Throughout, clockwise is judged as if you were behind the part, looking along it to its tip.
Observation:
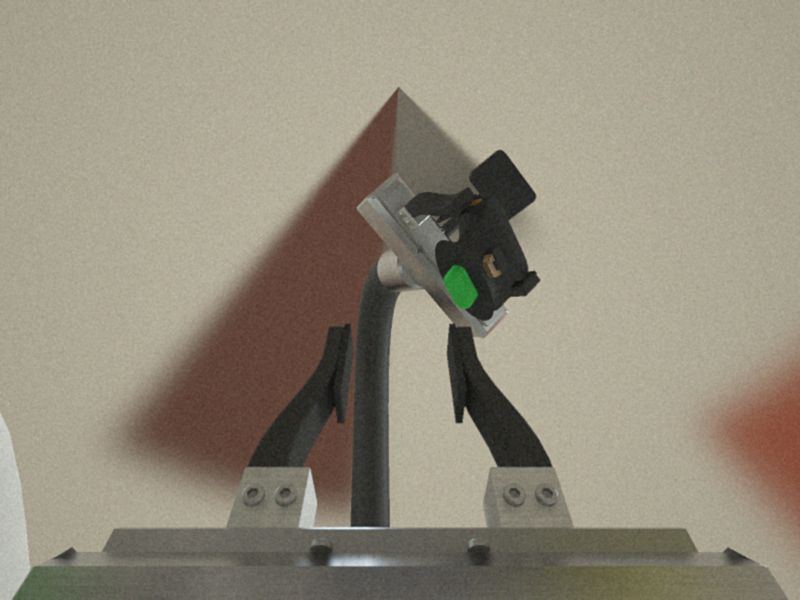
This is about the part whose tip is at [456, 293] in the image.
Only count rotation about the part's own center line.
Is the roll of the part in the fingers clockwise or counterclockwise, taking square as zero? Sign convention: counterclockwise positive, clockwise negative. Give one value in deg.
+14

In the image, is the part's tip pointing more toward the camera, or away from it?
Toward

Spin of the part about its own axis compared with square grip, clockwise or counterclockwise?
Counterclockwise
